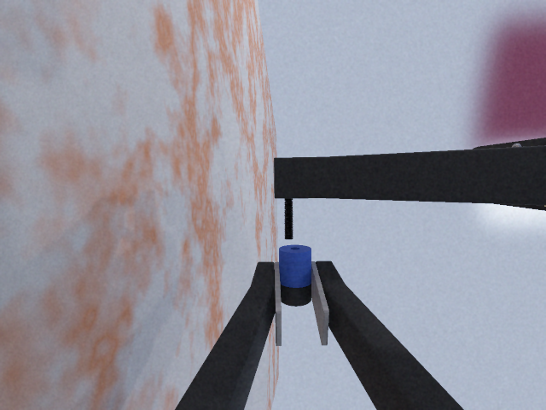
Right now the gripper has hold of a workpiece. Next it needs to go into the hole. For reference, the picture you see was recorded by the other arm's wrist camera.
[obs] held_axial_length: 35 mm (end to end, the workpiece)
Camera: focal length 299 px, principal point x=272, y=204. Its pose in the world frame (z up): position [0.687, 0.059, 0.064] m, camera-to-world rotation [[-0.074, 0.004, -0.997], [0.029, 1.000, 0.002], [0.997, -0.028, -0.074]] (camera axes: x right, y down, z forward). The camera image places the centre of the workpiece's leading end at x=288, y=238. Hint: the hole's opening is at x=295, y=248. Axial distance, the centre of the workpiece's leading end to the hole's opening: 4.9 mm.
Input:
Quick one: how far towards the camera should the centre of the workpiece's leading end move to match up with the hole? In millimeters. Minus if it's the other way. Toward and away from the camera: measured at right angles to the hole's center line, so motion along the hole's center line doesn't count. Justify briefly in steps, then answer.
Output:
Tip at x=288, y=238, hole at x=295, y=248
Gap along the axis ≈ 4.9 mm
Pushed straight in, it lands at x=288, y=249
Its miss has a component of 1.3 px closer to the camera
Scale that way ≈ 0.56 px/mm
Offset = 1.3 / 0.56 = 2.3 mm
Answer: -2.3
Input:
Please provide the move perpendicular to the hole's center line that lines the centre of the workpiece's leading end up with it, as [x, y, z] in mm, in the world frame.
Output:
[-2.3, -0.2, 2.7]
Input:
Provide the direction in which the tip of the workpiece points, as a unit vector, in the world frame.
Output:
[-0.10, 0.99, -0.02]
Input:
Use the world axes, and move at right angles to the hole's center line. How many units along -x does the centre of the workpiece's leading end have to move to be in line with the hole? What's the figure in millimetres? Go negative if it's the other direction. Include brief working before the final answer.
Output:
Move right ≈ 2.8 mm, along [-0.01, 0.02, 1.00]
Move farther from the camera ≈ 2.3 mm, along [-1.00, -0.10, -0.01]
x: 2.8 × -0.01 + 2.3 × -1.0 = -2.3 mm
Answer: 2.3
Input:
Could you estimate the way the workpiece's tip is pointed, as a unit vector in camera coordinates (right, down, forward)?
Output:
[0.01, 0.99, 0.10]
